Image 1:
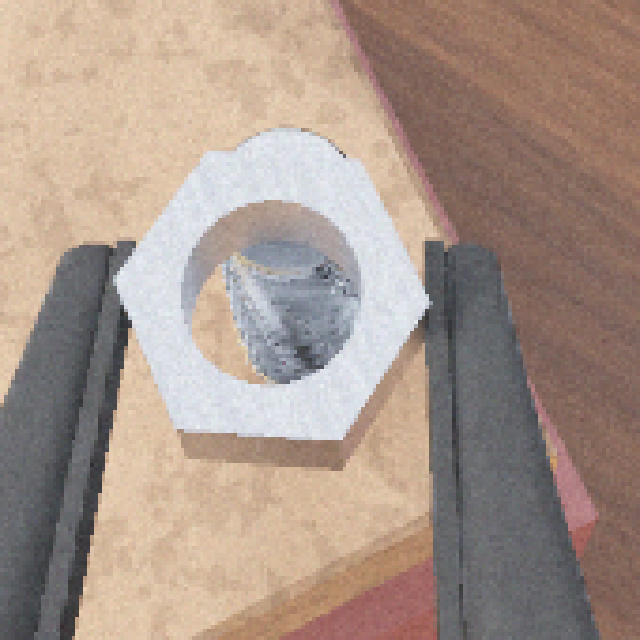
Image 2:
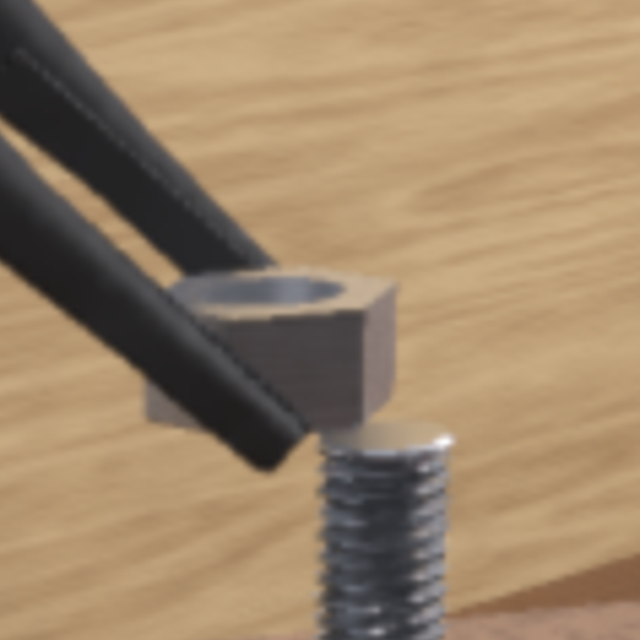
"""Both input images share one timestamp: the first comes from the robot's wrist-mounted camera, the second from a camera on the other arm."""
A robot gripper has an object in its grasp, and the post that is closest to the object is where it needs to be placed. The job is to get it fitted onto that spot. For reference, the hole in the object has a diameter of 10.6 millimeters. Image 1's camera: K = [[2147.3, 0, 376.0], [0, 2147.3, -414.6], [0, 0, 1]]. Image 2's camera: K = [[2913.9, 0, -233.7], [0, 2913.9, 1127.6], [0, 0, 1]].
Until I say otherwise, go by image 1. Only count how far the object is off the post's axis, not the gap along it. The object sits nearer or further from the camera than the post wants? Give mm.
Nearer, 8 mm.
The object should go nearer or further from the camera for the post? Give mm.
Further, 8 mm.
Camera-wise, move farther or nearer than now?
Farther
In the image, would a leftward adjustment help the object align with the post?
No
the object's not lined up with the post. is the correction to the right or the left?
to the right
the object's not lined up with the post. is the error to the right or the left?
to the left
